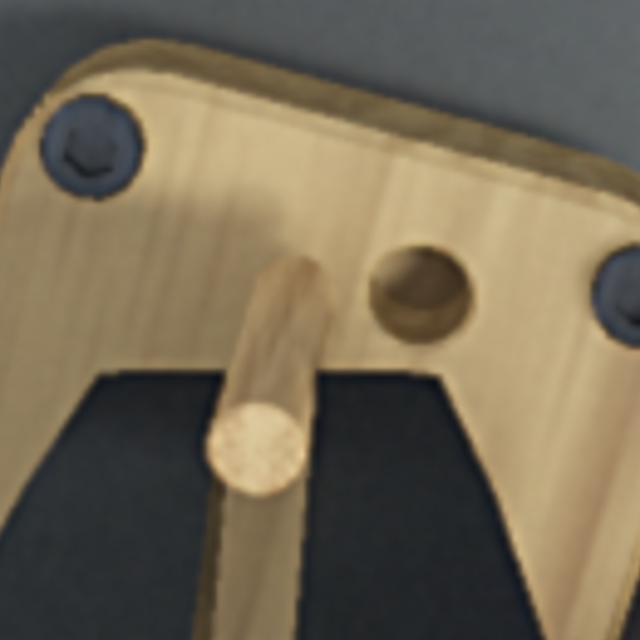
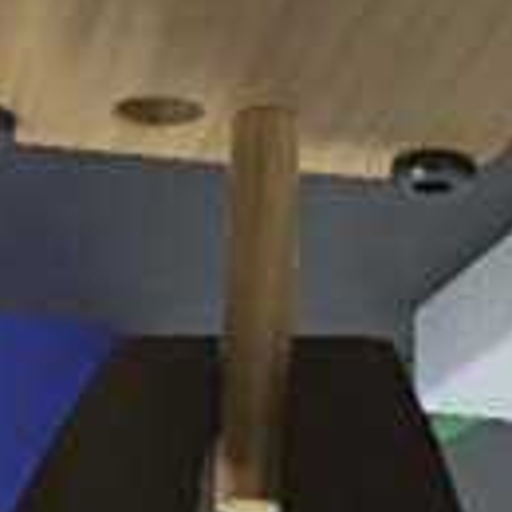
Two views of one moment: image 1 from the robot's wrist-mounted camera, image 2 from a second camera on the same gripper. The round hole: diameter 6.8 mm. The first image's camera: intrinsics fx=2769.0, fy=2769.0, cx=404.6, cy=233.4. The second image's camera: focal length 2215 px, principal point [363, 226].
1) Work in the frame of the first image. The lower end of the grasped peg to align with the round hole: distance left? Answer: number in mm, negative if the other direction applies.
-8.0
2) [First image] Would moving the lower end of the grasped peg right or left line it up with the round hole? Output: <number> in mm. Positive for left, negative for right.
-8.0
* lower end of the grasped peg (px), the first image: [295, 293]
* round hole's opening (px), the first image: [419, 297]
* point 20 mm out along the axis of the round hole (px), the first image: [410, 395]
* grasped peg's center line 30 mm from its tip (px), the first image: [256, 447]
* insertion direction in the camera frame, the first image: [0.03, -0.26, 0.96]
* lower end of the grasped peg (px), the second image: [265, 118]
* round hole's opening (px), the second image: [159, 114]
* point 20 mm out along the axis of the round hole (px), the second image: [147, 367]
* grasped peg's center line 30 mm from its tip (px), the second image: [253, 505]
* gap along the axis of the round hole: 0.2 mm
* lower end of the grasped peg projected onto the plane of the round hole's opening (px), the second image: [265, 116]
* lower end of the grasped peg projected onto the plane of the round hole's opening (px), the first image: [295, 292]
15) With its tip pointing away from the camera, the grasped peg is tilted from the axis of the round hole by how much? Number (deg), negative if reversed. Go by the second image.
0
